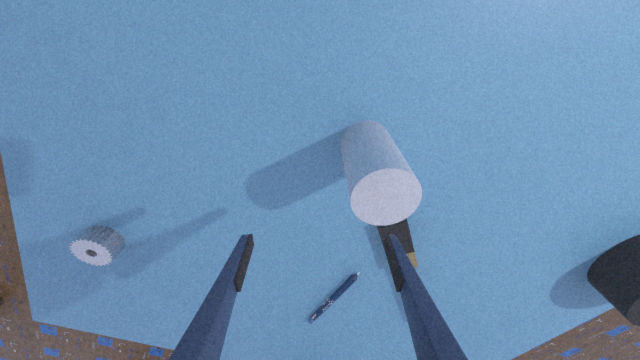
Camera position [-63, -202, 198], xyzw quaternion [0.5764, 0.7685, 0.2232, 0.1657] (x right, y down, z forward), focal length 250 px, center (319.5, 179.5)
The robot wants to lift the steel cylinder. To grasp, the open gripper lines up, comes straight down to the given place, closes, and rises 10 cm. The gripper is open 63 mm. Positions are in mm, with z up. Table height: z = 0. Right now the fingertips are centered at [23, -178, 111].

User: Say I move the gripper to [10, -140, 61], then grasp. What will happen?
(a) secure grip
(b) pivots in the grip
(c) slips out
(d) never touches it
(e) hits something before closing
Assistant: a

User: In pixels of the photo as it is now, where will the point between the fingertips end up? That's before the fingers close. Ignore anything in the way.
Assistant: [380, 181]

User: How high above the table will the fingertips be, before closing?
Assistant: 61 mm
